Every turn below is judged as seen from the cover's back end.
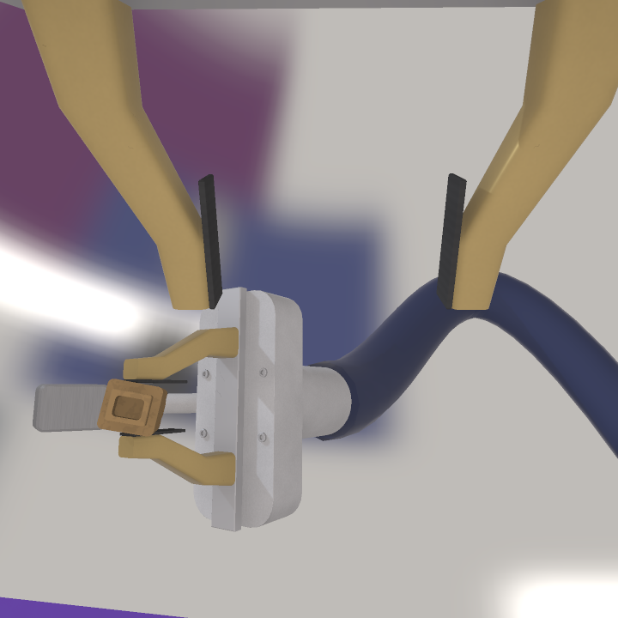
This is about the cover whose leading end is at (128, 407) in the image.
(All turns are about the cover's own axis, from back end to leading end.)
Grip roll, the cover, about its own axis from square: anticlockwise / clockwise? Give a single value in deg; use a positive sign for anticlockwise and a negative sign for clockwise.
+11
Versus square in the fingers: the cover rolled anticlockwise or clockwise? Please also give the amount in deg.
Anticlockwise, 11°
